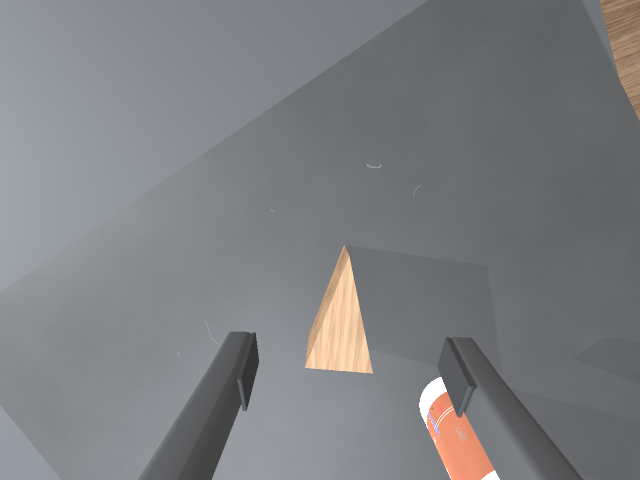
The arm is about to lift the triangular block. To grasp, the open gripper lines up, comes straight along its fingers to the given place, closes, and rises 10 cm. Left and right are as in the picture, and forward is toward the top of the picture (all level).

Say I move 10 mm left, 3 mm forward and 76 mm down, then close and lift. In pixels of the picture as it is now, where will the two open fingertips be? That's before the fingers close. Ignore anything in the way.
[268, 285] and [379, 287]

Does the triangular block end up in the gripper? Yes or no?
Yes

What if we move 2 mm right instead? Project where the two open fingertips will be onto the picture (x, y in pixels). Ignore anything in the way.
[261, 347] and [444, 352]

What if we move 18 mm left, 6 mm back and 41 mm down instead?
[241, 320] and [375, 323]

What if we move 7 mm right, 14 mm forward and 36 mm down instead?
[287, 287] and [428, 291]
